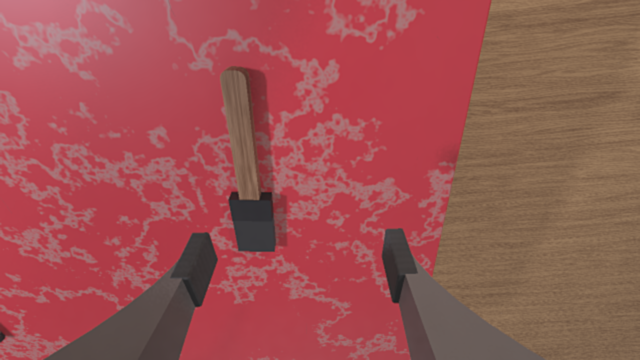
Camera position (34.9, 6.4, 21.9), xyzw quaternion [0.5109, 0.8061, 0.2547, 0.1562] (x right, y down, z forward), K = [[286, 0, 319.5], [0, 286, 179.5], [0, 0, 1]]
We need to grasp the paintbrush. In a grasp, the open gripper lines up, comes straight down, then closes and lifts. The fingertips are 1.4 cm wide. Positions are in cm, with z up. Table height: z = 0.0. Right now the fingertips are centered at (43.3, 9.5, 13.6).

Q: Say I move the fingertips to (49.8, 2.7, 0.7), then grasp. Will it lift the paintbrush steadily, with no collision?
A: No.
